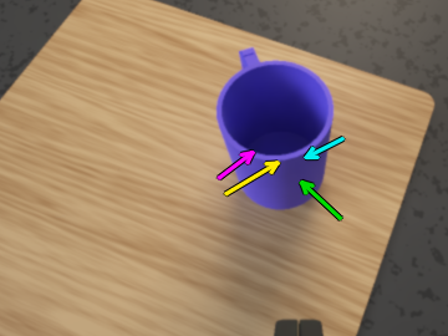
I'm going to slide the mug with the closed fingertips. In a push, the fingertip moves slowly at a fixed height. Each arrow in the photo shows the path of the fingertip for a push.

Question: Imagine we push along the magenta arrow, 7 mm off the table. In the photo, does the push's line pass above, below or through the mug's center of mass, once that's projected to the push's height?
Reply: Above it

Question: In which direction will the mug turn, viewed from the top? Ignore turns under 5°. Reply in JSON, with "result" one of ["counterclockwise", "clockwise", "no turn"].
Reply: {"result": "clockwise"}
